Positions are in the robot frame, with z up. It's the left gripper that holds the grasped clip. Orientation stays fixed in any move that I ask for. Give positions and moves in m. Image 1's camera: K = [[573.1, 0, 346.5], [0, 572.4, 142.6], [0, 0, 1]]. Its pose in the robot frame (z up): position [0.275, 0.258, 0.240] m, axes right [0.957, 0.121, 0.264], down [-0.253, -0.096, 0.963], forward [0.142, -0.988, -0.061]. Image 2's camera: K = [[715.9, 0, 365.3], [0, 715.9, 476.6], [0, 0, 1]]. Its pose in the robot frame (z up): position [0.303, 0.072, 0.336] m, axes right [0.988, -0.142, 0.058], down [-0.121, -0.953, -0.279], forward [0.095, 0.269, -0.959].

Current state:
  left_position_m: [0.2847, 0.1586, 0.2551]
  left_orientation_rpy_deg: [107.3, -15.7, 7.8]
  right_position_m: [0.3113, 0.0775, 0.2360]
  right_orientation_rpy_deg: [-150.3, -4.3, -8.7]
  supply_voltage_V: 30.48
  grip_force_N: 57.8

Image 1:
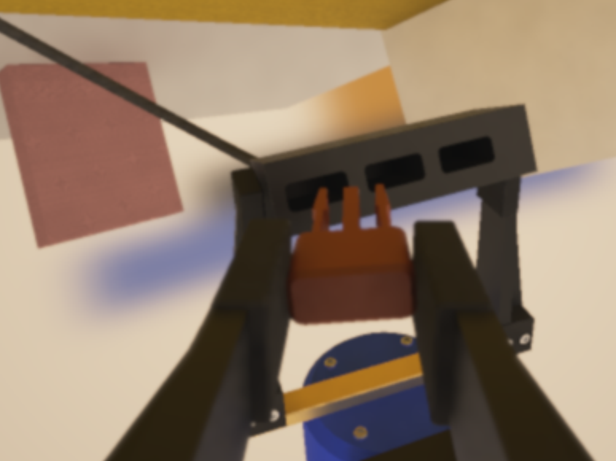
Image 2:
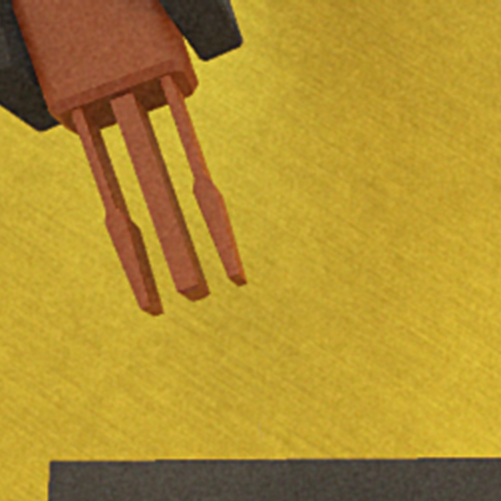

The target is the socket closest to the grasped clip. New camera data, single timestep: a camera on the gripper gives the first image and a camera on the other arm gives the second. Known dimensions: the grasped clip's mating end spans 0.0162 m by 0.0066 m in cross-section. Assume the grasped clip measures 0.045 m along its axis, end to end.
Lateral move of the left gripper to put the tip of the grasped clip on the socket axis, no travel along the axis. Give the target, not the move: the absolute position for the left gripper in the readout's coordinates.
[0.2824, 0.1589, 0.2548]
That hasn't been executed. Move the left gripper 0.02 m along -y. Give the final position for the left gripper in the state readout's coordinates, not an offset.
[0.2847, 0.1386, 0.2551]
